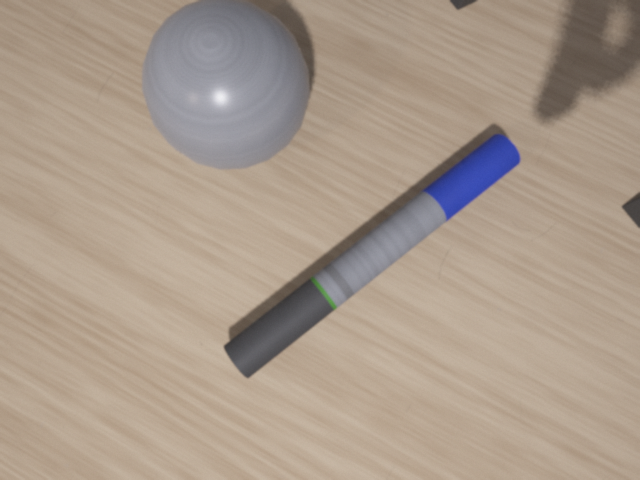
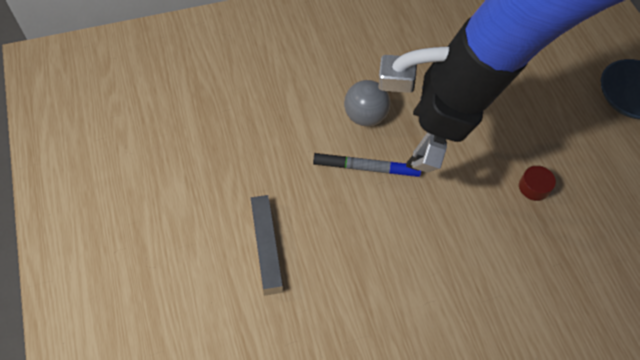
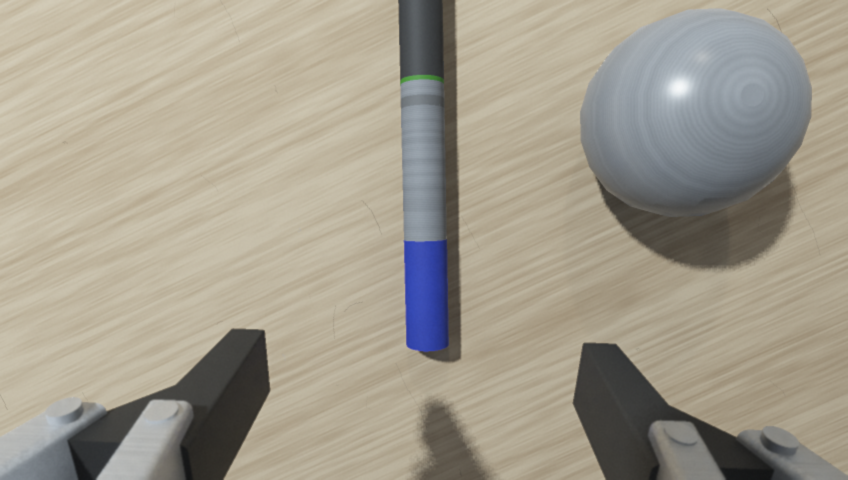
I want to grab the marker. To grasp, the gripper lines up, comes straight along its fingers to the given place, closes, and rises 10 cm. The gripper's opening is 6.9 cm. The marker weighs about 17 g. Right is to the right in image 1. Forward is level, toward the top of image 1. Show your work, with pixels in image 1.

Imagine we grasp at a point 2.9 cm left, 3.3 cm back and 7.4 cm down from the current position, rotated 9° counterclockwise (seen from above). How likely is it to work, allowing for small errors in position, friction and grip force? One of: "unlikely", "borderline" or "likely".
Open fingertips: (348, 196) and (469, 317)
Their height above the table: 0.6 cm
Way in: clear.
The fingers overlap it by 1.3 cm from their tips.
Width at the pads: 1.7 cm
Once gripped, the pads press on it head-on.
Weight: about 17 g
Center of mass: (376, 251)
The pads can hold that.
Answer: likely
